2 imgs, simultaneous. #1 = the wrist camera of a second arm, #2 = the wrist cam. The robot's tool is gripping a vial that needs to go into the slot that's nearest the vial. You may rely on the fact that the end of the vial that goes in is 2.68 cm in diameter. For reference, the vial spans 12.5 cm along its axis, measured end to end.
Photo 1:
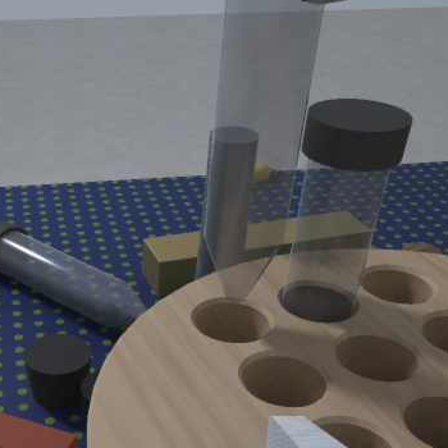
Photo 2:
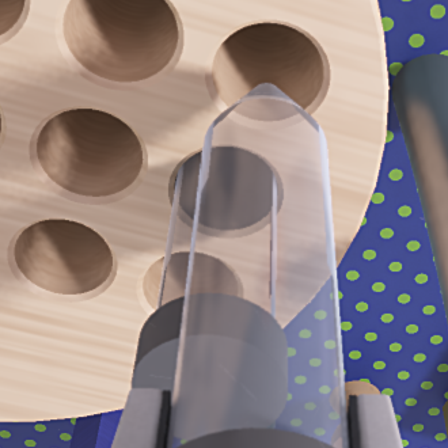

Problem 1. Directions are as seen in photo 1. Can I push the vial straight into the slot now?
Yes. It's lined up and straight, so slide it straight in.
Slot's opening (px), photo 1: [232, 319]
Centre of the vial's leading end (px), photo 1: [235, 297]
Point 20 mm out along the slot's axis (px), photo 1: [238, 271]
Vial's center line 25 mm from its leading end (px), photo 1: [243, 233]
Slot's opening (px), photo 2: [267, 76]
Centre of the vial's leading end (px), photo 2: [266, 95]
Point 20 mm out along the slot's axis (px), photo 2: [266, 120]
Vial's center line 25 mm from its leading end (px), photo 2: [264, 154]
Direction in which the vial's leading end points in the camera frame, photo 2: [0.01, -0.57, 0.82]
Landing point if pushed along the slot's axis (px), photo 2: [266, 76]
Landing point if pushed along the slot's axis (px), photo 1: [232, 319]
